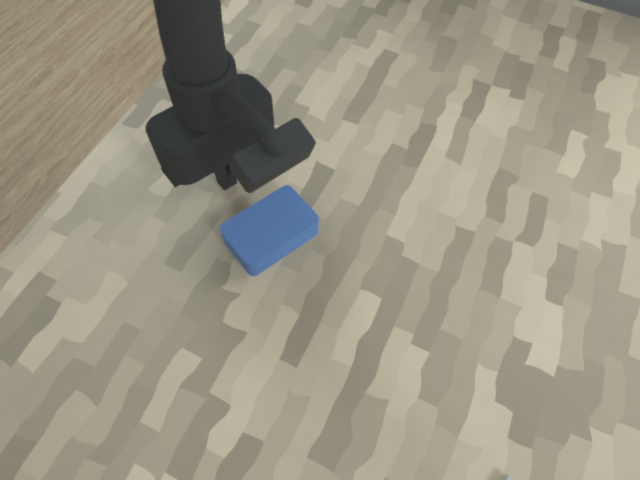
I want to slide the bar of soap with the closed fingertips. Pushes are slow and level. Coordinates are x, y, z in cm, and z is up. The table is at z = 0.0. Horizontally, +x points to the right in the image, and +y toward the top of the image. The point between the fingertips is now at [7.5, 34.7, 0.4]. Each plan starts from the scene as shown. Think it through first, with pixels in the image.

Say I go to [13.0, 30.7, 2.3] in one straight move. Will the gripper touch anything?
Path of the gripper's tip: [227, 182] to [280, 207]
Height above the table: 0.4 cm to 2.3 cm
After 4.6 cm, a finger hits the bar of soap at [270, 194].
Answer: Yes.

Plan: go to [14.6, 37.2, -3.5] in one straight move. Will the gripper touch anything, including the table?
Path of the gripper's tip: [227, 182] to [300, 185]
Height above the table: 0.4 cm to -3.5 cm
After 1.0 cm, a finger hits the table at [233, 190].
Answer: Yes

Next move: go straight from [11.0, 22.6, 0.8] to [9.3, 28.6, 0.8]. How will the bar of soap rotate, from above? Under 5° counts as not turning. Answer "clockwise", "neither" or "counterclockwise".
Center of mass: [270, 229]
Path: [253, 295] to [239, 234]
Looking along the push, its line passes 2.8 cm left of the center of mass.
Pushing on the left turns it clockwise.
Answer: clockwise
